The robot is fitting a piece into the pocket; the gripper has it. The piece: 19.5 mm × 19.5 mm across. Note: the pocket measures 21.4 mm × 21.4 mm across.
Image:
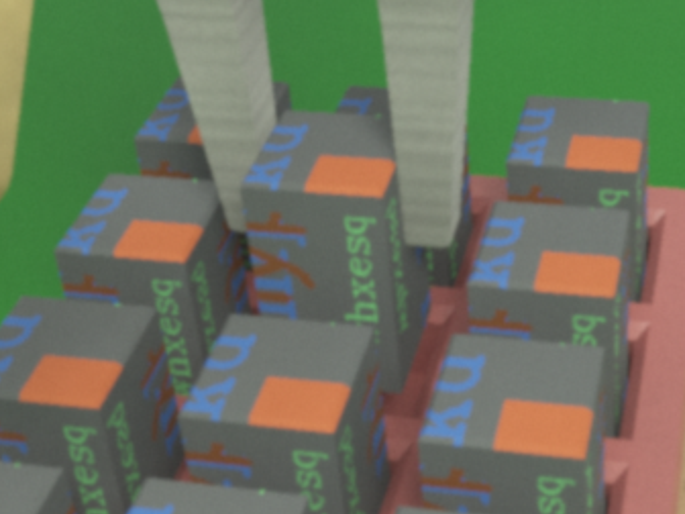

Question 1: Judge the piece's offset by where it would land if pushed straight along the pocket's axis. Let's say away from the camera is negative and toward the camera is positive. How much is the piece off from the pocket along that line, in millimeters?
-1 mm
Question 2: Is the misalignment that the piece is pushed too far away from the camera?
Yes
